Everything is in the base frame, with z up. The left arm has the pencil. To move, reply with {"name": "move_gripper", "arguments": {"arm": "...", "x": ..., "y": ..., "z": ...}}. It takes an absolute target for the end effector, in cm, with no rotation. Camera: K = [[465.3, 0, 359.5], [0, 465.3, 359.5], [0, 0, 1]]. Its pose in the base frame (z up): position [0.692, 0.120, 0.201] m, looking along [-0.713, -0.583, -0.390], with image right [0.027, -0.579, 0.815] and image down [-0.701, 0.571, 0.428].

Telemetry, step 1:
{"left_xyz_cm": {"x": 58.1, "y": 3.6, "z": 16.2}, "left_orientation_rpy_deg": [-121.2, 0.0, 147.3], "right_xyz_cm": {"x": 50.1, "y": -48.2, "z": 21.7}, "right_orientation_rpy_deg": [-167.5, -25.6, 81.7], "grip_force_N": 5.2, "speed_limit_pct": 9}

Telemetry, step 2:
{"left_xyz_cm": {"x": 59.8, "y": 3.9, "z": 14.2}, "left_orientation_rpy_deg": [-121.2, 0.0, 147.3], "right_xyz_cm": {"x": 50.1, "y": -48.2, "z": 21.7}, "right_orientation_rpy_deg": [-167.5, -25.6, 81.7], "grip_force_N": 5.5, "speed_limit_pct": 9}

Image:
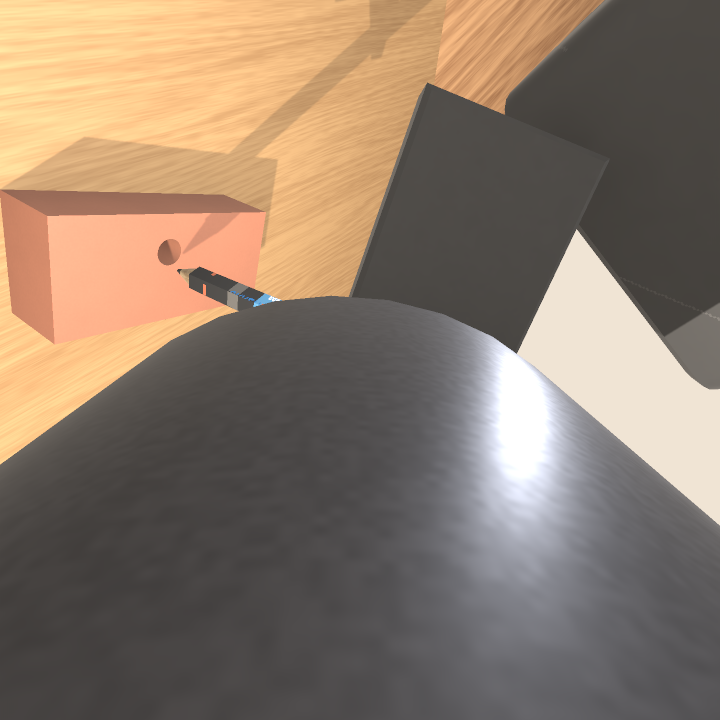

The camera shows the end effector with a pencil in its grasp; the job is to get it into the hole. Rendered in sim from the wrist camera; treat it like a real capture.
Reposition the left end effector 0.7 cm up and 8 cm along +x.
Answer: {"name": "move_gripper", "arguments": {"arm": "left", "x": 67.8, "y": 3.9, "z": 14.9}}
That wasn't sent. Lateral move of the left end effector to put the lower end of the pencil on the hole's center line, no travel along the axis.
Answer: {"name": "move_gripper", "arguments": {"arm": "left", "x": 60.2, "y": 3.6, "z": 14.2}}
